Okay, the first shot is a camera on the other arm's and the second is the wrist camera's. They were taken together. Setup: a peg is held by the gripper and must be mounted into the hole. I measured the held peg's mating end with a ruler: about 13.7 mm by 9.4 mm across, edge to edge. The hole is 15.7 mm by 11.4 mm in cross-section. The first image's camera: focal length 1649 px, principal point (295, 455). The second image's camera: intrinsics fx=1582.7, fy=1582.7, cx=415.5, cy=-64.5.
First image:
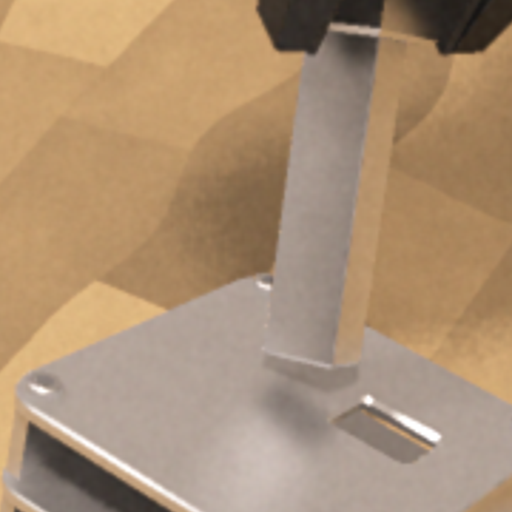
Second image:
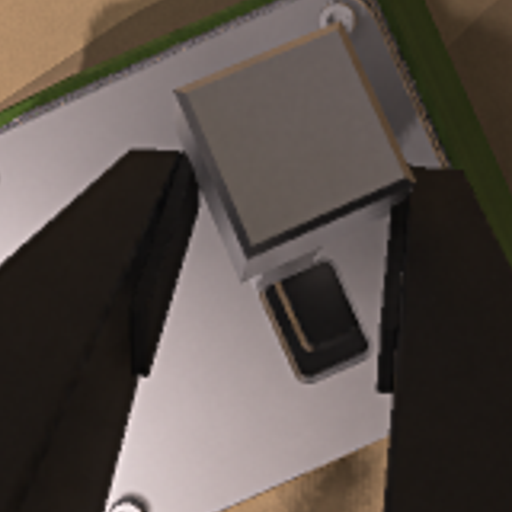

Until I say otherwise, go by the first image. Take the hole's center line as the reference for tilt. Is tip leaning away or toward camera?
toward
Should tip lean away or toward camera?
away
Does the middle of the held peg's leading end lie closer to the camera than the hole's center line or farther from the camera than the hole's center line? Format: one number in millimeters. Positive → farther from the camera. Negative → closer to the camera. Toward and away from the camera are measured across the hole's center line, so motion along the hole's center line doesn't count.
6
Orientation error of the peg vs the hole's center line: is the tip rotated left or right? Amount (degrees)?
Right, 7°
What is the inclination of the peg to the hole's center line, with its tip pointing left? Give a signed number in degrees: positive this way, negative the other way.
-7
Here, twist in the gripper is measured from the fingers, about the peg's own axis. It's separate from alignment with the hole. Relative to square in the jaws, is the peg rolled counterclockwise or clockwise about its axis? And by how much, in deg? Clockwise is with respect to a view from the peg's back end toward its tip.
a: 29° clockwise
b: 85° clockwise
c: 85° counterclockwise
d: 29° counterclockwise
d
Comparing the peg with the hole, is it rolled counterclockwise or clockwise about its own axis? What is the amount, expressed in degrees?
0°
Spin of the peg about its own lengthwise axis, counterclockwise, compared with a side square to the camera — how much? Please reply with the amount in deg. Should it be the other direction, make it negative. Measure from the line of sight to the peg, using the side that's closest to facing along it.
-31
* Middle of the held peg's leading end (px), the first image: (310, 359)
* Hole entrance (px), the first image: (384, 429)
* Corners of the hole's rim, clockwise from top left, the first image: (328, 418), (365, 397), (441, 440), (405, 463)
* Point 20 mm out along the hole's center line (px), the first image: (416, 325)
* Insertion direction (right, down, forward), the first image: [-0.22, 0.82, 0.54]
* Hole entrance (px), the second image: (316, 321)
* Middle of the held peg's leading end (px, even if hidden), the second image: (264, 235)
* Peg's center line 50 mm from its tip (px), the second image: (282, 178)
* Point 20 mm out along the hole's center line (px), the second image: (309, 360)
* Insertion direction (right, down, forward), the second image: [-0.01, -0.03, 1.00]
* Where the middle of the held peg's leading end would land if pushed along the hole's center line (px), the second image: (267, 227)
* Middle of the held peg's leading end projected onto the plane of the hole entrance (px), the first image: (303, 386)
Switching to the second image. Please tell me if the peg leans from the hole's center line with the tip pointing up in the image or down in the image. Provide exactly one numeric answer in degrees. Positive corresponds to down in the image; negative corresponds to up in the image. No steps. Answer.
20
